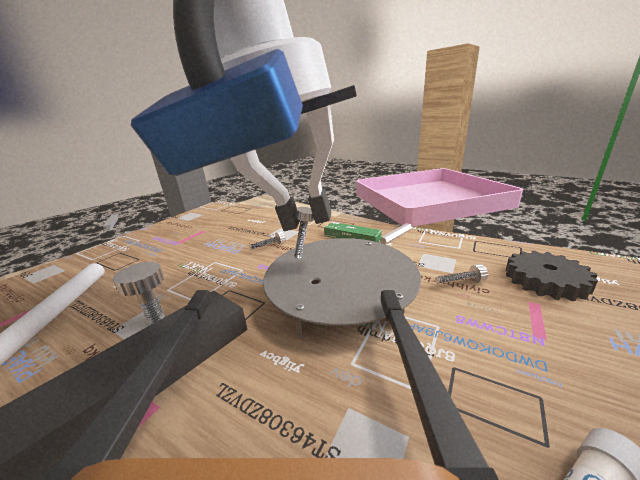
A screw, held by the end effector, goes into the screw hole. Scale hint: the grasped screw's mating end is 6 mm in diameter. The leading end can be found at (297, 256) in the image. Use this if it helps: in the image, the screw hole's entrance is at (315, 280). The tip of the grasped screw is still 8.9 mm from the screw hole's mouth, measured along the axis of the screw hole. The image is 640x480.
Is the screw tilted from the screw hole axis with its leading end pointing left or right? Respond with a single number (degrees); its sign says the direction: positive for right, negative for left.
-15

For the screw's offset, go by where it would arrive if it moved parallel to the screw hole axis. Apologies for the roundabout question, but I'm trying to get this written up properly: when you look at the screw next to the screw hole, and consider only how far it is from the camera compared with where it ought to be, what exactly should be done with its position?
Move it closer to the camera

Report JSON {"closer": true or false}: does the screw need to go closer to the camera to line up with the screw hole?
{"closer": true}
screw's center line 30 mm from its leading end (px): (304, 221)
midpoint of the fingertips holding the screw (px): (308, 221)
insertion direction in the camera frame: [0.07, 0.90, 0.43]
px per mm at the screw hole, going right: 1.4
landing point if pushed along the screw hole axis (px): (298, 266)
